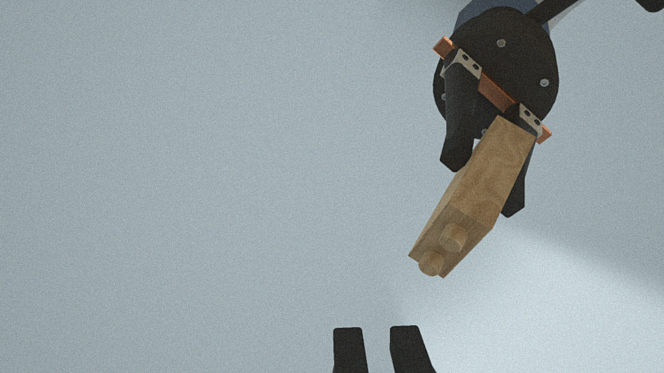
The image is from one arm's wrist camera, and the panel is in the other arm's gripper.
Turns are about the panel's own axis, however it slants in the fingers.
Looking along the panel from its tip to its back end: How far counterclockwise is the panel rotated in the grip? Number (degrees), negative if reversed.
17
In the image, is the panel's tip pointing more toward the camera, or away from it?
toward
